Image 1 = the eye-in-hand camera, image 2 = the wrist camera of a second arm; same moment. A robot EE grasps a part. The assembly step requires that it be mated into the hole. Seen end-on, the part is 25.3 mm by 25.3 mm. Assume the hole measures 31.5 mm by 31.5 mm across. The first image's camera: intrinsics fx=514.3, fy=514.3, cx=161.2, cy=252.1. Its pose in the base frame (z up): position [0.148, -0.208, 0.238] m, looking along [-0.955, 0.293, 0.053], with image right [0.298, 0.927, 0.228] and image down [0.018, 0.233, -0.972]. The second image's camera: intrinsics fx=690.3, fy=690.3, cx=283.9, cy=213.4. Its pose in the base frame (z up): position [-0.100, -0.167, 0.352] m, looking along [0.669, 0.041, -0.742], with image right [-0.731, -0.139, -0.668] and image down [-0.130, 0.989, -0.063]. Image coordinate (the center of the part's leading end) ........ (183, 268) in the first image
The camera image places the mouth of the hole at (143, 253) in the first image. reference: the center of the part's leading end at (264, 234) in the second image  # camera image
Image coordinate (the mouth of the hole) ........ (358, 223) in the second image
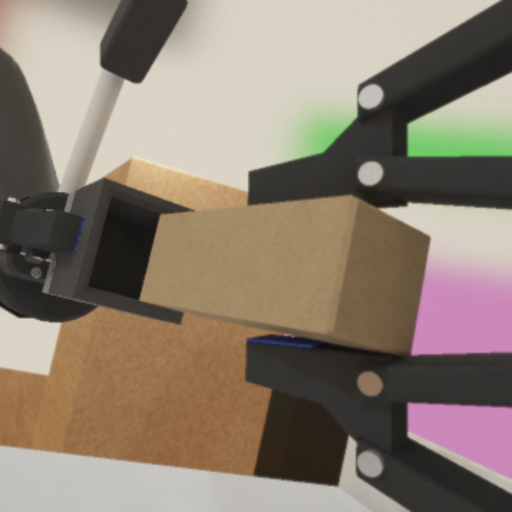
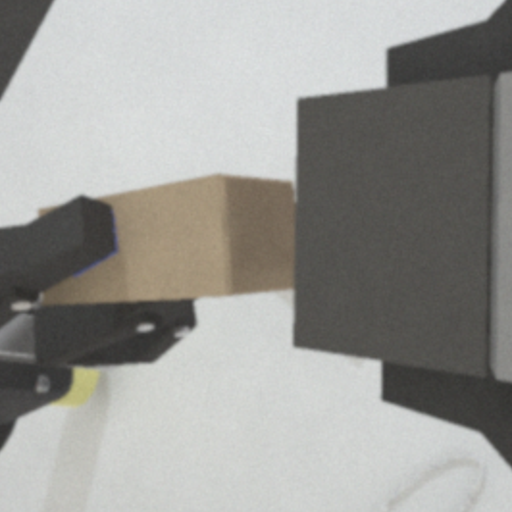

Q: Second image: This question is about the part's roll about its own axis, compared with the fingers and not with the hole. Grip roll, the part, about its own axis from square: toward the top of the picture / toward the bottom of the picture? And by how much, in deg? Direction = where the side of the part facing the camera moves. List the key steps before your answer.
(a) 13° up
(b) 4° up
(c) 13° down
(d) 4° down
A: Across its tip, its midline runs from (261, 180) to (268, 288)
Square in the fingers, that would run from (269, 182) to (260, 287)
So it's rolled about 13° toward the bottom of the picture
So: c
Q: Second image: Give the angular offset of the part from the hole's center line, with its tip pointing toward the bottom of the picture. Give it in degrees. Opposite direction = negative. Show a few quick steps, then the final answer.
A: Tip at (264, 234)
30 mm back along its center line: (170, 245)
If it were straight, that would be at (169, 231)
The difference has a component of 13.9 px toward the bottom of the picture
At about 4.09 px/mm, that's 13.9 / 4.09 = 3.4 mm
Its rear end leans asin(3.4 / 30) = 7° that way, so its tip points toward the top of the picture
So: -7
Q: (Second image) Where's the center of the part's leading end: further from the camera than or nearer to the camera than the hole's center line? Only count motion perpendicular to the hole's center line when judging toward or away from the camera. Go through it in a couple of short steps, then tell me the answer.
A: The second image: tip at (264, 234), hole at (358, 223)
The first image: tip at (183, 268), hole at (143, 253)
Let g be the gap along the axis, d the offset away from the second image's camera, and s the offset downward in the second image
s ≈ 2.6 mm
In the second image it looks 20.3 mm out along the axis: 0.85 g - 0.52 d + 0.01 s = 20.3
In the first image it looks 5.2 mm across the axis (down is positive): 0.95 d + 0.32 s = 5.2
Solving: g = 26.7 mm, d = 4.6 mm
So: further
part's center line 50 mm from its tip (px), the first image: (314, 276)
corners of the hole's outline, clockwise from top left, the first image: (113, 195), (192, 223), (172, 308), (89, 286)
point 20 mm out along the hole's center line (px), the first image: (169, 251)
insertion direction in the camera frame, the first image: [-0.43, 0.03, 0.90]
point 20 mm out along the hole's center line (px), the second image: (275, 222)
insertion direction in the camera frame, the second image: [0.79, 0.01, -0.61]
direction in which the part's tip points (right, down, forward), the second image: [0.79, -0.11, -0.61]
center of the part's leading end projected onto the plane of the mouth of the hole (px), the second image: (370, 237)
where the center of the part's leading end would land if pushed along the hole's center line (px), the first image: (147, 268)
